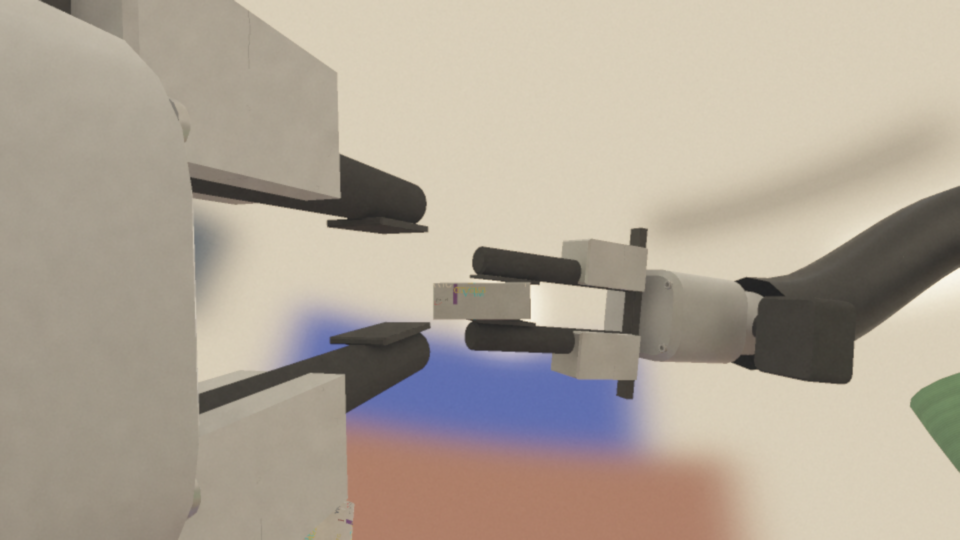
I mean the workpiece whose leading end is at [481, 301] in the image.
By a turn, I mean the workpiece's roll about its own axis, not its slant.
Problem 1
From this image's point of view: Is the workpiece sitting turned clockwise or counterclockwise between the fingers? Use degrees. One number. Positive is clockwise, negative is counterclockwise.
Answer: -6
